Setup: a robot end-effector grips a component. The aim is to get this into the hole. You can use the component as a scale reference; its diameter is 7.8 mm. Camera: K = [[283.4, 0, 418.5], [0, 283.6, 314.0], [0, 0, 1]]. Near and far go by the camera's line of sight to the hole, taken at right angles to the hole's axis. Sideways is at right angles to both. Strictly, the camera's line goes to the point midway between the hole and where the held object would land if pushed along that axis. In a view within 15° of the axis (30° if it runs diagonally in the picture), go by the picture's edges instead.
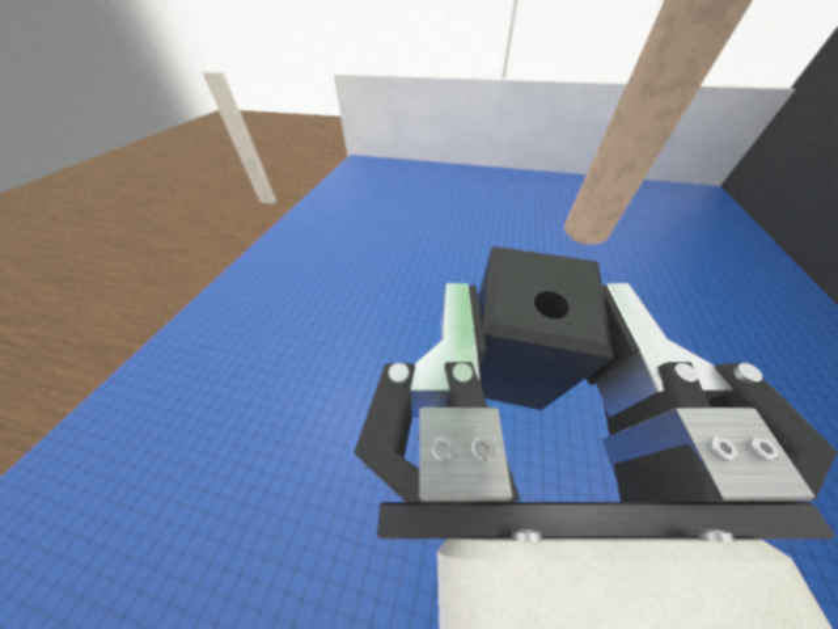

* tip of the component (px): (583, 234)
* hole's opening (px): (551, 304)
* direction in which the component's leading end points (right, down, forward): [0.04, 0.59, 0.80]
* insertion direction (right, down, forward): [0.01, 0.54, 0.84]
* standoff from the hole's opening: 28 mm
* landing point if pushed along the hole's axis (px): (534, 314)
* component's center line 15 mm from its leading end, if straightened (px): (633, 154)

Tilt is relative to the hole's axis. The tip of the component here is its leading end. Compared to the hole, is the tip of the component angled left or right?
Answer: Right.

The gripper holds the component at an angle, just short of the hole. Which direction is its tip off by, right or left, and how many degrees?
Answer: Right, 4 degrees

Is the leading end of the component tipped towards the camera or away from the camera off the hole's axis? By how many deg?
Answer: 2° towards

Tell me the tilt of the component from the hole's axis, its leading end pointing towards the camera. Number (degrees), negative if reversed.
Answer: 2

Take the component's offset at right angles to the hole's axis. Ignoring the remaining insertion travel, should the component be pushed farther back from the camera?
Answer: Yes.

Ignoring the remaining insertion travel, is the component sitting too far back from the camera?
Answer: No.
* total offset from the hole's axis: 6 mm
